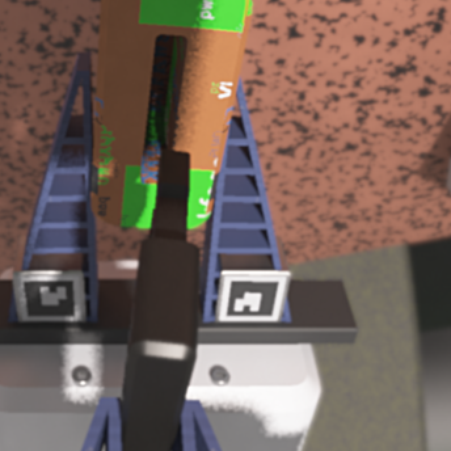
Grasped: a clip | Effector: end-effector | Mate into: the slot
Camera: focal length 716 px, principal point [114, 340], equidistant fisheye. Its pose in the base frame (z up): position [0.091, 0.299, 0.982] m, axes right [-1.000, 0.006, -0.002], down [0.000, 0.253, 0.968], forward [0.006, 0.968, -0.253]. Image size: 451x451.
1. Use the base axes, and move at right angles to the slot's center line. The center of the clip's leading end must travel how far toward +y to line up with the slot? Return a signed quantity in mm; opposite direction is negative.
-2.4

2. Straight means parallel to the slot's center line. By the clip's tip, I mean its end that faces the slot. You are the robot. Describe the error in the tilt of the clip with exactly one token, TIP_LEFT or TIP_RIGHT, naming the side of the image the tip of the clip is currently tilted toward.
TIP_RIGHT

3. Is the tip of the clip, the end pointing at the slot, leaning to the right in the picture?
Yes

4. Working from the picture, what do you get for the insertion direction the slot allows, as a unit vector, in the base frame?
[-0.01, 0.36, -0.93]

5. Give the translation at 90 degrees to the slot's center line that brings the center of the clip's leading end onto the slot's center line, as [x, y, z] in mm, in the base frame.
[-0.3, -2.4, -0.9]

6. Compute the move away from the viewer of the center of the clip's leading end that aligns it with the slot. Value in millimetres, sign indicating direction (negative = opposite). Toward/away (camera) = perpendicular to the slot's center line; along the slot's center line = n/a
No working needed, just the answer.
-2.6

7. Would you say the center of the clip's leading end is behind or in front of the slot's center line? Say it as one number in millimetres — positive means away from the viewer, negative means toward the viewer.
2.6

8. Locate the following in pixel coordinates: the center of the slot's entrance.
[162, 115]

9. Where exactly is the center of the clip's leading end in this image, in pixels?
[164, 222]

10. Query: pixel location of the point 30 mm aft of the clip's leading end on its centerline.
[152, 379]

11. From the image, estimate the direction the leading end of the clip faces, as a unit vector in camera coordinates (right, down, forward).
[0.10, -0.81, 0.58]

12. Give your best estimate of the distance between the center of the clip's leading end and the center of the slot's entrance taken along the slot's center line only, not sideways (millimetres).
25.7 mm

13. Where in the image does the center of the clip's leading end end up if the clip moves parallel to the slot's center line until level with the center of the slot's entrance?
[160, 126]
